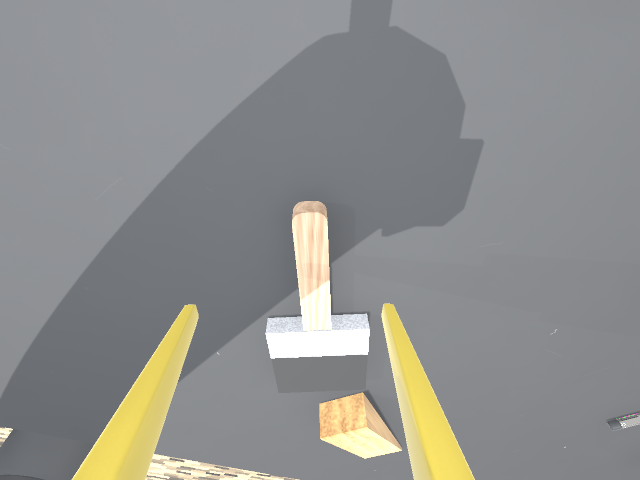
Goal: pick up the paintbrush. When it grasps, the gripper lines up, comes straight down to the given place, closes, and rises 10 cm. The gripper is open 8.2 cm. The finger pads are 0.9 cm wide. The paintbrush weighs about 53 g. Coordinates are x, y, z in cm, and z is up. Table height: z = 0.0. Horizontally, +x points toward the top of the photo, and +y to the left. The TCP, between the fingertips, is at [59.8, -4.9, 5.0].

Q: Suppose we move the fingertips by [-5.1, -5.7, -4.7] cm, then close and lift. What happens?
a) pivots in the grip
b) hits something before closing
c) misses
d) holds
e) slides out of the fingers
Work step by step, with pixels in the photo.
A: Open fingertips: [323, 310] and [448, 310]
Their height above the table: 0.3 cm
Way in: a finger hits the paintbrush at [323, 316].
Answer: b

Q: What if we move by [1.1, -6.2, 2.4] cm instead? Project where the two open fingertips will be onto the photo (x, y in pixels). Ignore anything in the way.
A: [342, 335] and [562, 334]

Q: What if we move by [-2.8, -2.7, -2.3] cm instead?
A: [269, 314] and [418, 313]

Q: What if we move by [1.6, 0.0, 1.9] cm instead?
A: [173, 317] and [395, 316]

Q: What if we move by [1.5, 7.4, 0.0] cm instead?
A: [10, 287] and [210, 286]

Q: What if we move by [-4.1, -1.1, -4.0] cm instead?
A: [248, 307] and [381, 307]

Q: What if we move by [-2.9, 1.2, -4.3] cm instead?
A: [208, 290] and [344, 289]

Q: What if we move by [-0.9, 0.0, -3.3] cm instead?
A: [218, 276] and [370, 276]

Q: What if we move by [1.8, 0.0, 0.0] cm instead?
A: [188, 279] and [387, 279]
